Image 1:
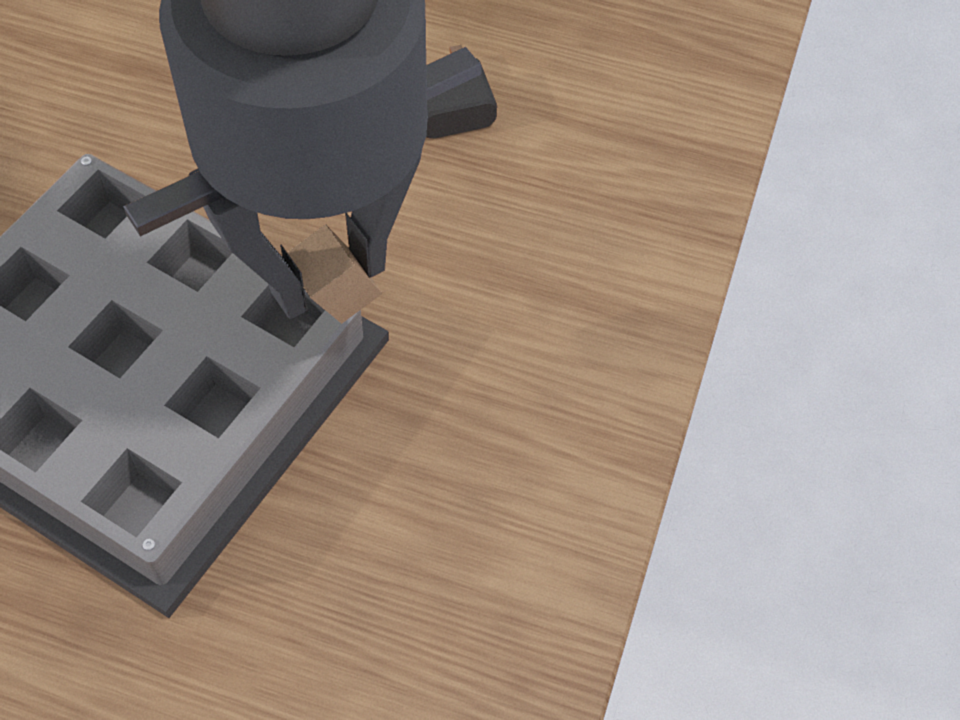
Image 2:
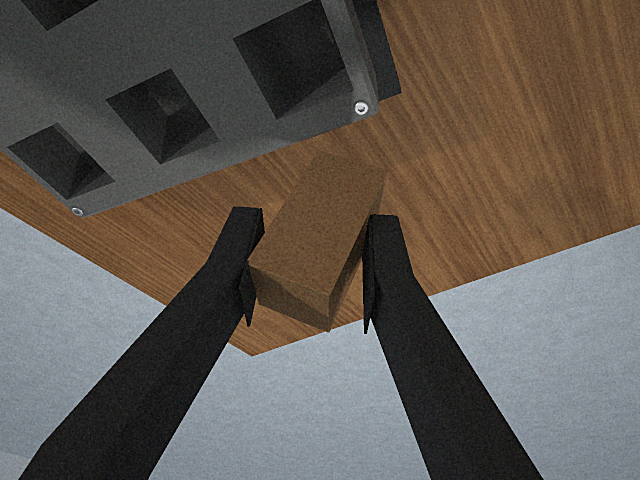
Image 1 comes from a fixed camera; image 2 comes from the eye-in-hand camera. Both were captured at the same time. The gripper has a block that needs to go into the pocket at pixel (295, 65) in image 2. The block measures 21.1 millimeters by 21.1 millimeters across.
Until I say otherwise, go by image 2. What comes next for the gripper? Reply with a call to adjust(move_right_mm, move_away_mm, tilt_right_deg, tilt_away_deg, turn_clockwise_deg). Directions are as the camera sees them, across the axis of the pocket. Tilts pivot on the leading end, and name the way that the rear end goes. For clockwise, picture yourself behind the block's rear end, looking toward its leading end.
adjust(-21.0, -22.0, 19, -10, -25)
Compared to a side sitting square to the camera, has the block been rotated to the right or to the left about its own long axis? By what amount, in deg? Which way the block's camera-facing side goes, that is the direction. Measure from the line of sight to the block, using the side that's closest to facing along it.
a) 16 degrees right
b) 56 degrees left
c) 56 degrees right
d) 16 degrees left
d
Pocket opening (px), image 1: (287, 308)
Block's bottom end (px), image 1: (348, 289)
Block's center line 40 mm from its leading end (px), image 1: (319, 261)
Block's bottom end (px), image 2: (351, 185)
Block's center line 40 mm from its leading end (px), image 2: (293, 293)
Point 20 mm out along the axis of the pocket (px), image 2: (288, 94)
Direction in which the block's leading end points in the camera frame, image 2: [0.40, -0.75, 0.53]
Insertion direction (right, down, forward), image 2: [0.06, -0.72, 0.69]
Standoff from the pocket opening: 29 mm
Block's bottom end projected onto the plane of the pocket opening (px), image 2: (351, 135)
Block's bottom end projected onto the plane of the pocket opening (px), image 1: (352, 326)
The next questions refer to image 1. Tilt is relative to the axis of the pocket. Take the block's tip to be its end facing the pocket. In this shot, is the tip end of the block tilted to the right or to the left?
It's tilted to the right.
